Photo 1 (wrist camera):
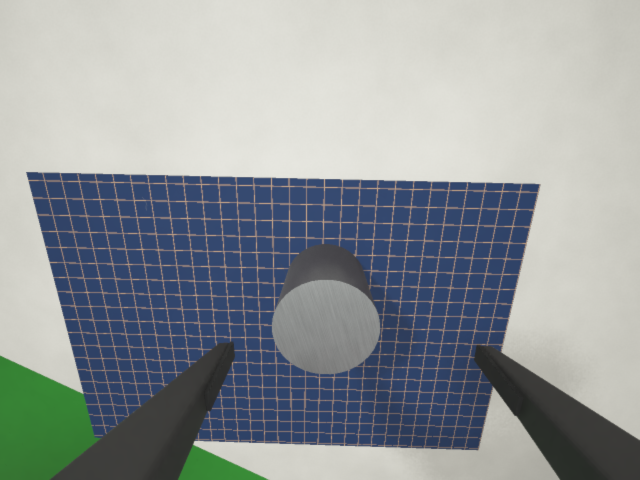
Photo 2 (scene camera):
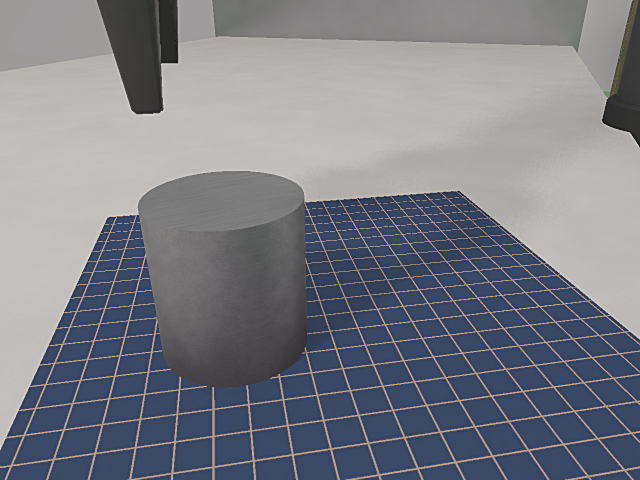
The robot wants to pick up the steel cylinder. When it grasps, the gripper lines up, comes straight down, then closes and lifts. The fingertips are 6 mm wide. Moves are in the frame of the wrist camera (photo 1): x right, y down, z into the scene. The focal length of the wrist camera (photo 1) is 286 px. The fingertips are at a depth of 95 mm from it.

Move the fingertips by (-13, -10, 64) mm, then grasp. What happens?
It's held firmly, and lifts cleanly.

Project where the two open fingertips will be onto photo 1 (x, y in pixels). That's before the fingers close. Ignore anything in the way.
(246, 287) and (390, 288)

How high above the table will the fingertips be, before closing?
22 mm

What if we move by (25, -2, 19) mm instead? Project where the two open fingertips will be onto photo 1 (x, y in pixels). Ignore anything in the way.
(310, 326) and (510, 328)

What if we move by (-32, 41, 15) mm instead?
(162, 439) and (369, 443)

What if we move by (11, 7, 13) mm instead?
(274, 355) and (485, 357)

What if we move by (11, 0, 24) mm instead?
(277, 327) and (469, 329)

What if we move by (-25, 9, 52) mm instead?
(215, 328) and (371, 330)

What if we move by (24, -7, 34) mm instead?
(308, 303) and (485, 305)
